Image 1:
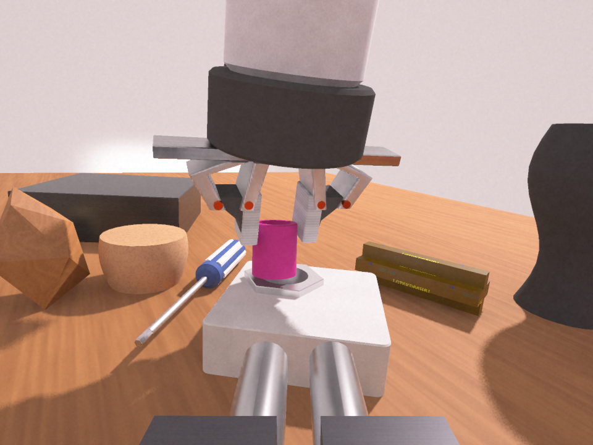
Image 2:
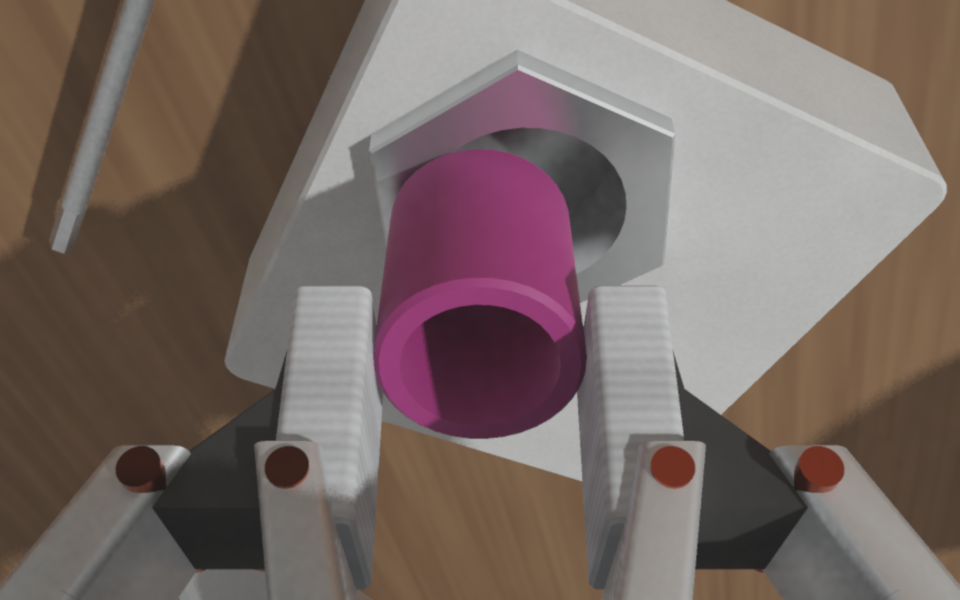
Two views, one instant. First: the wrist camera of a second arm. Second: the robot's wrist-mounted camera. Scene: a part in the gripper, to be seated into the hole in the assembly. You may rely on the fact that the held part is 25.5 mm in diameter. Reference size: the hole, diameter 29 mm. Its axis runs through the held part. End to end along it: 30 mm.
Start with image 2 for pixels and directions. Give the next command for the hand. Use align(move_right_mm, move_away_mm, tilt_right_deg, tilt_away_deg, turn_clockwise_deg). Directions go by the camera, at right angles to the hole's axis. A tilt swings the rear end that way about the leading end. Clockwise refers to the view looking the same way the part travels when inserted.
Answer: align(6.4, -1.3, 0, 7, 0)
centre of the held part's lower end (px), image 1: (274, 273)
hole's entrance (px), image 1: (283, 274)
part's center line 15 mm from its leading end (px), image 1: (274, 248)
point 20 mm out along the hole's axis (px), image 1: (285, 241)
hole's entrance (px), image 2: (524, 212)
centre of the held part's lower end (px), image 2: (479, 228)
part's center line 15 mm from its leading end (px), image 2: (479, 291)
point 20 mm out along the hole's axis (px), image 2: (529, 312)
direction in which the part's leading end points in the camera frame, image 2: [0.00, -0.61, 0.79]
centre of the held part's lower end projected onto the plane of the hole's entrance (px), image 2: (479, 220)
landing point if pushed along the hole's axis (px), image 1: (274, 276)
